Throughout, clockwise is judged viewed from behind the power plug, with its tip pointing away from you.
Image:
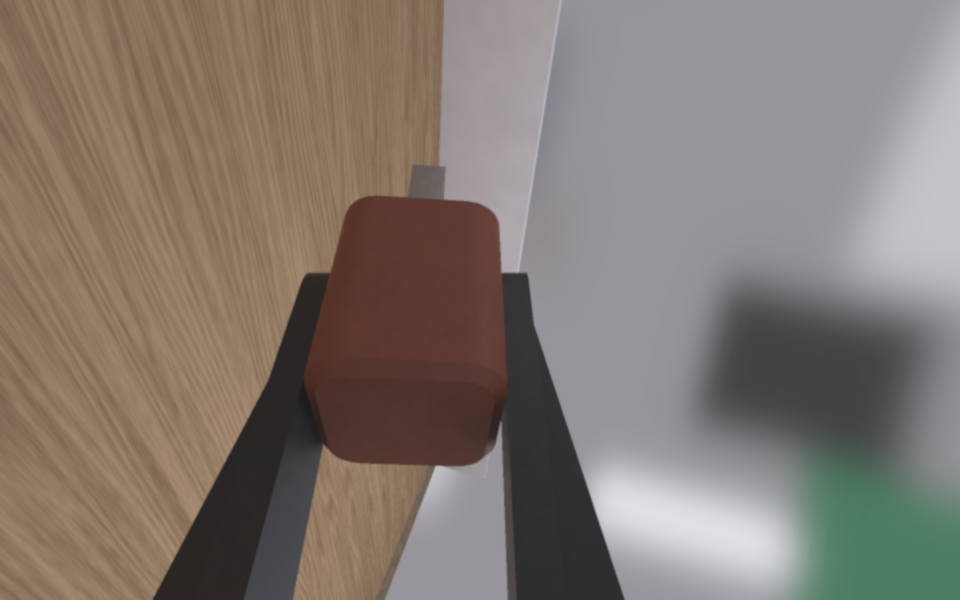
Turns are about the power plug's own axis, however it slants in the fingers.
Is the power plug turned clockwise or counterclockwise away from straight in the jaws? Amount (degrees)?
clockwise, 4.3°
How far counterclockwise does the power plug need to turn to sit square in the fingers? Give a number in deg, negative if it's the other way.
4.3
